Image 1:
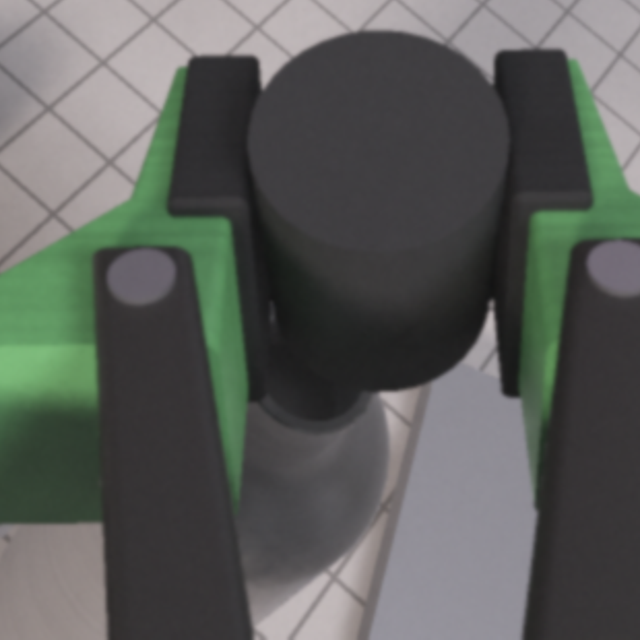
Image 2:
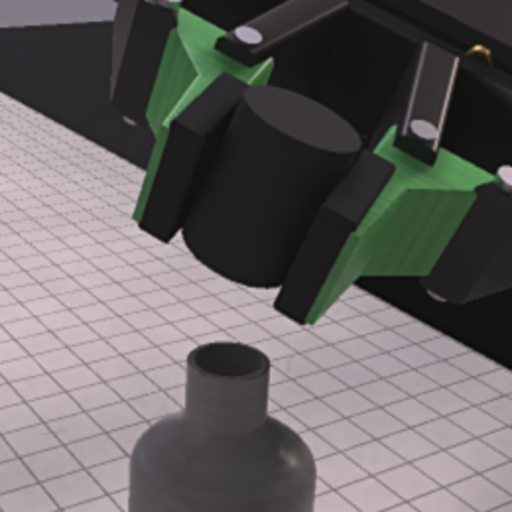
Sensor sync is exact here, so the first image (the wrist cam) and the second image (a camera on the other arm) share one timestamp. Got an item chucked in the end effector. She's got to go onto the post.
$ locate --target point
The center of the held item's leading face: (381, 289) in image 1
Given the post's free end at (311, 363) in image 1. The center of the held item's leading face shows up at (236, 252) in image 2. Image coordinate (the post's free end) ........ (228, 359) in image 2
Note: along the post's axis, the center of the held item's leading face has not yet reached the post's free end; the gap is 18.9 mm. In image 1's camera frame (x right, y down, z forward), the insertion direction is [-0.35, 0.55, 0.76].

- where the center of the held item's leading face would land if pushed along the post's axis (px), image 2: (230, 358)
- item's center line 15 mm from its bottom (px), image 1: (379, 204)
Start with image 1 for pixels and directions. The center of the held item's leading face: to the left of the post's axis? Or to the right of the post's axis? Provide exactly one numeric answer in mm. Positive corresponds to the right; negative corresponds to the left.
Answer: 0
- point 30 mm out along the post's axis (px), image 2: (237, 187)
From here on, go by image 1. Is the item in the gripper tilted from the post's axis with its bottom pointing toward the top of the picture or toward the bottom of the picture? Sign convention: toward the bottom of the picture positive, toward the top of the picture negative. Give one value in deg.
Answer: 0
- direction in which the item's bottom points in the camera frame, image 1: [0.03, 0.60, 0.80]
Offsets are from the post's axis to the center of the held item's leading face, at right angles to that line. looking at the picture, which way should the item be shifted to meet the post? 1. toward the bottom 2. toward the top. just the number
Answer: 2
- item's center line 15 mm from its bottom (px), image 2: (274, 174)
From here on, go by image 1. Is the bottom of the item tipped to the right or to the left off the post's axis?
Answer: right
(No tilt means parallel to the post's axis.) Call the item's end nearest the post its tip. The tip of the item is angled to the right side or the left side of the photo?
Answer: It is angled to the right side.
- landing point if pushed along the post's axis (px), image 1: (310, 369)
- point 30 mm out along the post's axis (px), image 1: (432, 226)
